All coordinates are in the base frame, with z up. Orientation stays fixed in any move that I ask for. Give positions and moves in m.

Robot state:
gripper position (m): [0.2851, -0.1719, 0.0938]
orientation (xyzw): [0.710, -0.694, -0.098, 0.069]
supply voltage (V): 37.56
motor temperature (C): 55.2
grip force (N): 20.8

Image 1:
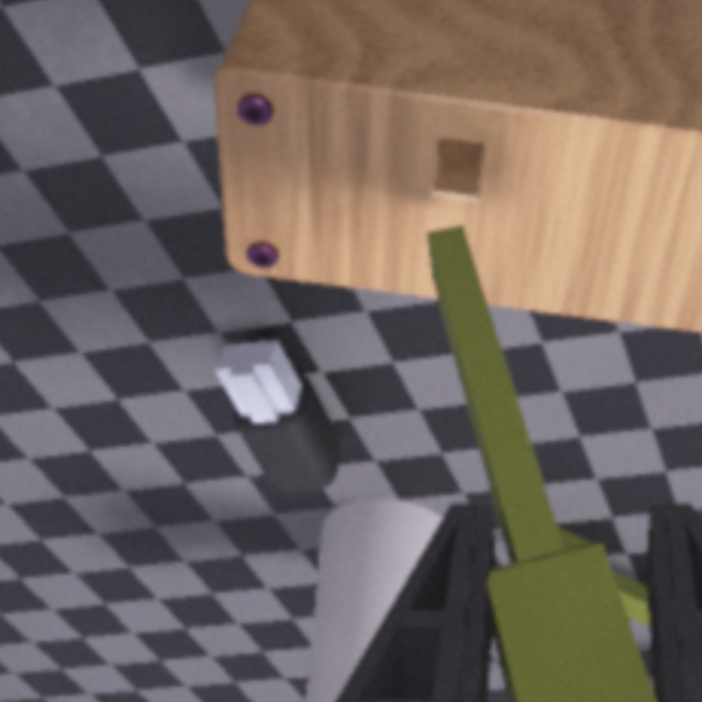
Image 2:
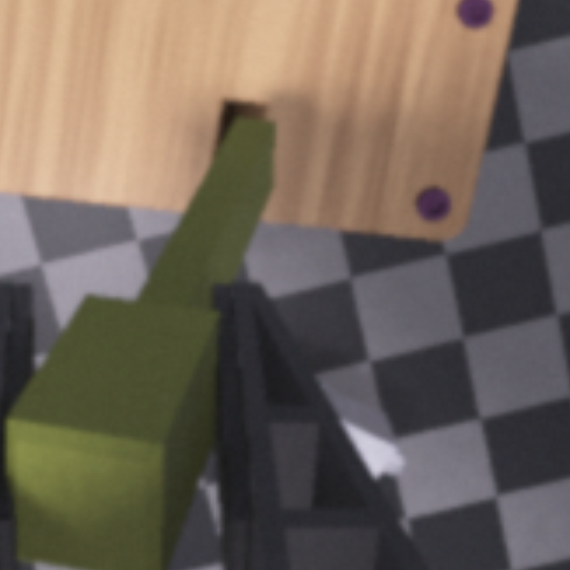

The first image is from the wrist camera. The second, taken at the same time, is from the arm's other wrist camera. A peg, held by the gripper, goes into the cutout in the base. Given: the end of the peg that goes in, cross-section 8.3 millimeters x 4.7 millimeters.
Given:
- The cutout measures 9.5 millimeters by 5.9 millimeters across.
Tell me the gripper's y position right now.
-0.1719
